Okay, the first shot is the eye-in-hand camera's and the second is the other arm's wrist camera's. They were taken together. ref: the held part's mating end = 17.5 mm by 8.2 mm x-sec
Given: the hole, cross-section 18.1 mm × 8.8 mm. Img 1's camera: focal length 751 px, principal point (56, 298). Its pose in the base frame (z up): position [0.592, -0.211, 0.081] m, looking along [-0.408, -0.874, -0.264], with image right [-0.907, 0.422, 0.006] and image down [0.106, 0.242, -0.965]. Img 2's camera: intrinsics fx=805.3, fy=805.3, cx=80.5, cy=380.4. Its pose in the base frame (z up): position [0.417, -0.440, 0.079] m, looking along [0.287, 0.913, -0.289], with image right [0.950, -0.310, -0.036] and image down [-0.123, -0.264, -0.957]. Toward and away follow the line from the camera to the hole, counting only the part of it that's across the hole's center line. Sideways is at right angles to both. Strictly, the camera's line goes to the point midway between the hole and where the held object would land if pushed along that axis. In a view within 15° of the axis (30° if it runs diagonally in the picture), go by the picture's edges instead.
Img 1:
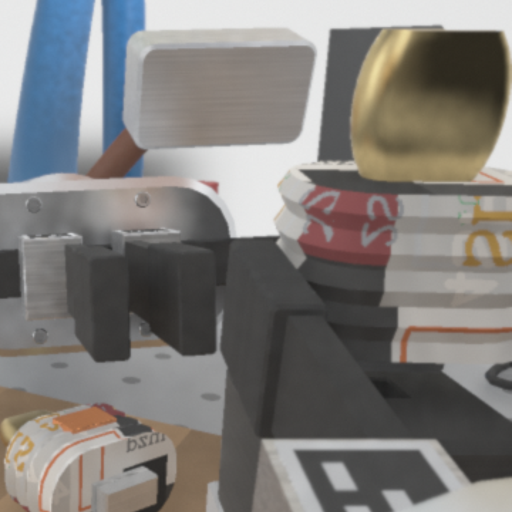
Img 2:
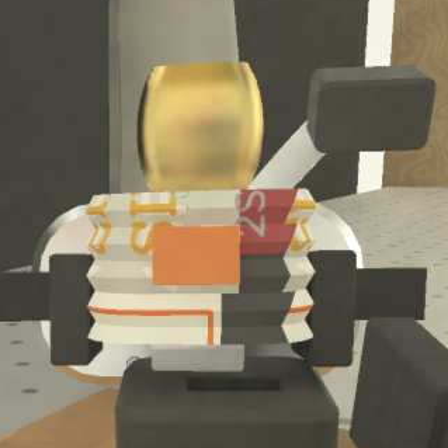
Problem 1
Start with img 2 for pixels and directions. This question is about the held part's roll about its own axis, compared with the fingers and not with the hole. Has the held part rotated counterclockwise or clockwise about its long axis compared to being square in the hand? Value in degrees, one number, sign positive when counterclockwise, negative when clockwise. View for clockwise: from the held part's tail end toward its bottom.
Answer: -3
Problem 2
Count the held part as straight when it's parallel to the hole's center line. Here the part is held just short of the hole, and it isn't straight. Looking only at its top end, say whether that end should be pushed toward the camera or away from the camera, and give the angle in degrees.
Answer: Toward the camera, 6°
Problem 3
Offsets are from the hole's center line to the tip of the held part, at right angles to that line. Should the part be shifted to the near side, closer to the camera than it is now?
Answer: No
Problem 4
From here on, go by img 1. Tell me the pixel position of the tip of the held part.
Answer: (382, 361)
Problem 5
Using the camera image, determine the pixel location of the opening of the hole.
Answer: (346, 387)
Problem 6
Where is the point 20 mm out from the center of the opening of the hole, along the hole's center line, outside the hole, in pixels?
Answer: (358, 277)
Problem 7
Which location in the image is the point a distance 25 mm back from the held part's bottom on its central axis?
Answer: (407, 227)
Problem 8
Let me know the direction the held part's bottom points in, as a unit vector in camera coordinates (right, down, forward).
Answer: [-0.01, 0.93, 0.36]
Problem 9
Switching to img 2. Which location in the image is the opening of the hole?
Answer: (233, 383)
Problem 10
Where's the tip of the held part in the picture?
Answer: (198, 367)
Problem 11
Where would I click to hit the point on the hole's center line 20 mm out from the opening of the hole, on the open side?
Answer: (234, 284)
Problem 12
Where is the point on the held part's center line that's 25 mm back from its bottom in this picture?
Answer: (198, 238)
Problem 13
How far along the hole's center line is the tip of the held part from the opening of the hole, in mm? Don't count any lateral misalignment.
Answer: 4 mm
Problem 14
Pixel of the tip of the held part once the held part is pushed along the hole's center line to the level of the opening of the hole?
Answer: (197, 386)
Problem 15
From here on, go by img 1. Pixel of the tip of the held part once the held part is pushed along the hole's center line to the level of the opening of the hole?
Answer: (380, 382)
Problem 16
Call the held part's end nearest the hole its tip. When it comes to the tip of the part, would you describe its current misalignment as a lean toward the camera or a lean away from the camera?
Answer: Away
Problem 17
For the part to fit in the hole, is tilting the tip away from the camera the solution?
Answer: No
